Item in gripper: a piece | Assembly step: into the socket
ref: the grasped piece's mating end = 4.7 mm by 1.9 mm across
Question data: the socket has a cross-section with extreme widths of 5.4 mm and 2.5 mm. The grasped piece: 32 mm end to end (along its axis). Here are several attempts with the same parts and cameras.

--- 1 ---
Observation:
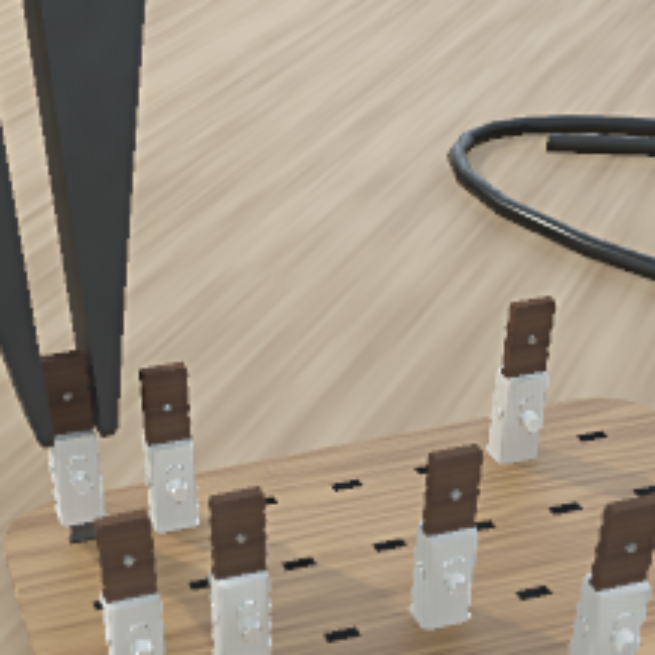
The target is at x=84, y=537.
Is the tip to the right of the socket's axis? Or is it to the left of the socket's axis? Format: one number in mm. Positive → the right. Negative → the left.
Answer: 0.0

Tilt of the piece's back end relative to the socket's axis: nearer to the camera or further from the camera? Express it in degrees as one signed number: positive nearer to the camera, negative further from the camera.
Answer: 0

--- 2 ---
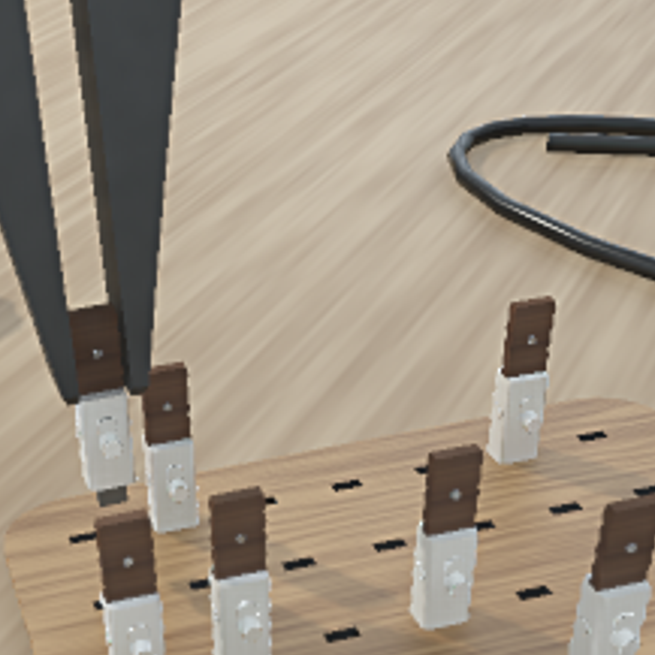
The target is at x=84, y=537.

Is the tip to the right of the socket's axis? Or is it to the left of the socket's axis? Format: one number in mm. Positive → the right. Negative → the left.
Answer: 5.3

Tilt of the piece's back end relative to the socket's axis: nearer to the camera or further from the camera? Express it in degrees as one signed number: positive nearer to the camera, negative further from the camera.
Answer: 2
